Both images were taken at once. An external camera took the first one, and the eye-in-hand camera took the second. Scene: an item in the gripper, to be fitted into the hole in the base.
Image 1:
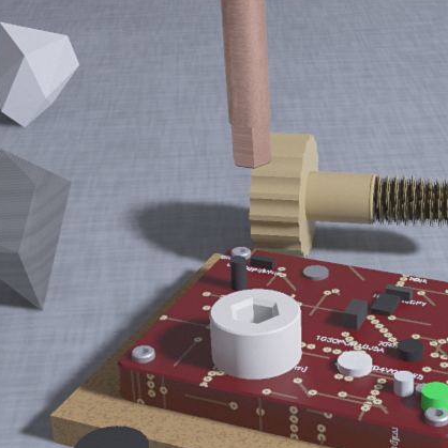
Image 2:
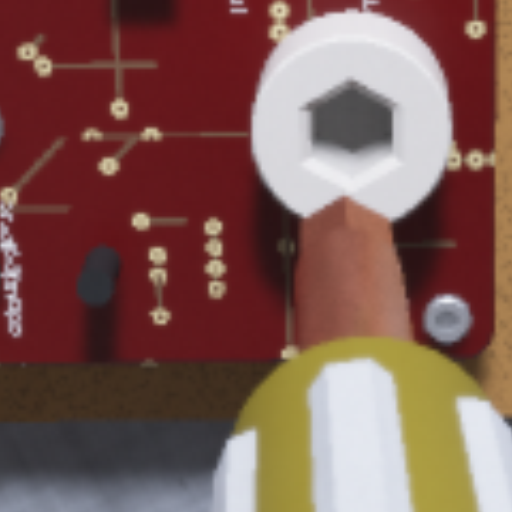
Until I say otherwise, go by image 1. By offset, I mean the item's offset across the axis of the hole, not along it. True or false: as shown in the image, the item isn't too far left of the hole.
True
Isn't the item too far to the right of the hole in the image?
Yes
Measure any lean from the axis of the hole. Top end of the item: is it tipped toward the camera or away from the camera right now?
toward
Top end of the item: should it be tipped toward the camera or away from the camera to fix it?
away
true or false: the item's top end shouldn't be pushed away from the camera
false
